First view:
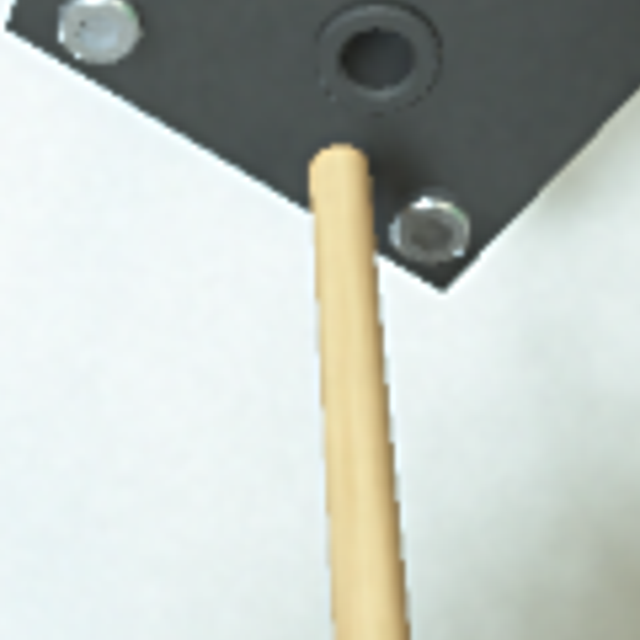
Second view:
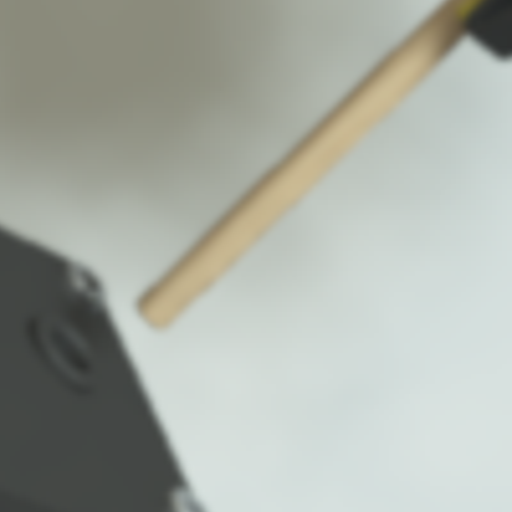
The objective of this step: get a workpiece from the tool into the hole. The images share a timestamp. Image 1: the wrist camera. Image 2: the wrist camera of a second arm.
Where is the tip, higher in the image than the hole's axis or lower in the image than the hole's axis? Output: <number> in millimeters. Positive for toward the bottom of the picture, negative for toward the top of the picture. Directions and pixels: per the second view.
2.8

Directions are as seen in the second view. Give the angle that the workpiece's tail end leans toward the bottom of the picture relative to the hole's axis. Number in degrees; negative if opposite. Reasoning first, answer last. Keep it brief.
Tip at (148, 317)
30 mm back along its center line: (348, 122)
If it were straight, that would be at (361, 143)
The difference has a component of 24.1 px toward the top of the picture
At about 9.73 px/mm, that's 24.1 / 9.73 = 2.5 mm
Its tail end leans asin(2.5 / 30) = 5° that way, so its tip points toward the bottom of the picture
So: -5

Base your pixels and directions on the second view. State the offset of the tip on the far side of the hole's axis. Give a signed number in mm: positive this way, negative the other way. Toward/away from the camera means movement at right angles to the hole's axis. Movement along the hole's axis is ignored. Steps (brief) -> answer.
The second view: tip at (148, 317), hole at (71, 347)
The first view: tip at (338, 164), hole at (377, 63)
Let g be the gap along the axis, d the offset away from the second view's camera, and s the offset downward in the second view
s ≈ 2.8 mm
In the second view it looks 8.3 mm out along the axis: 0.93 g + 0.37 d = 8.3
In the first view it looks 7.2 mm out along the axis: 0.6 g + 0.8 d + 0.01 s = 7.2
Solving: g = 7.6 mm, d = 3.2 mm
So: 3.2

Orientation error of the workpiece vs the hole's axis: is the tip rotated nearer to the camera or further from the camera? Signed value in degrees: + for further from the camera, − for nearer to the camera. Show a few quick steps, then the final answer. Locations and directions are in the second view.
If it were straight, the workpiece would be seen about 70° from end-on
It's seen about 74° from end-on
Its tail end leans 74 - 70 = 4° further from the camera, so its tip points nearer to the camera
So: -4
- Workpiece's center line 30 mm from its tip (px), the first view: (364, 535)
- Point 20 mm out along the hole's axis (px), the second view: (210, 233)
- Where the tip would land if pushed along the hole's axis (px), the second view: (96, 360)
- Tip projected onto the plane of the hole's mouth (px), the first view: (341, 99)

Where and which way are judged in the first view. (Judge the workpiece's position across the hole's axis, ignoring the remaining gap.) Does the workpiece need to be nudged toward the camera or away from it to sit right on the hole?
Toward it

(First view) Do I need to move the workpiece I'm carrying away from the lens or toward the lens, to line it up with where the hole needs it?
I need to move it toward the lens.

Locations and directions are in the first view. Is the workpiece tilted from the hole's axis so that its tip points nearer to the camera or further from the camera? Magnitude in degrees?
Nearer, 4°

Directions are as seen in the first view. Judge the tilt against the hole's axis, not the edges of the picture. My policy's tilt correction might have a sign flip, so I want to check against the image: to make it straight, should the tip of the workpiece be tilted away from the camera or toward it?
The tip should be tilted away from the camera.
